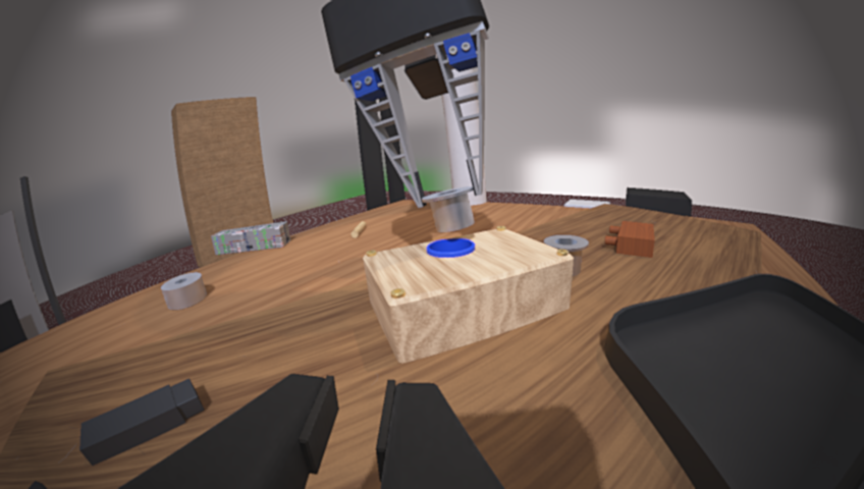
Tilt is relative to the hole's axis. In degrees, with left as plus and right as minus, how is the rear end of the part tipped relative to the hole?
+9°

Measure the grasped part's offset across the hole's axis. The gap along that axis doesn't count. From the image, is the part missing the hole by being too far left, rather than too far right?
No

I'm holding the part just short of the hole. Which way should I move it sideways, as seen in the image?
Left.

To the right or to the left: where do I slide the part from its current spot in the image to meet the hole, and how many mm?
To the left, 4 mm

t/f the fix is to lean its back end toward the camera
true

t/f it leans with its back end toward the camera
false

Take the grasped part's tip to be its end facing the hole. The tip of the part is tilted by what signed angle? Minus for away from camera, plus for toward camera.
+3°

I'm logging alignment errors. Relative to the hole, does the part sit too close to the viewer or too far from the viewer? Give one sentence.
It sits too far from the viewer.

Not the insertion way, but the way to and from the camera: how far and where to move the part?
17 mm closer to the camera
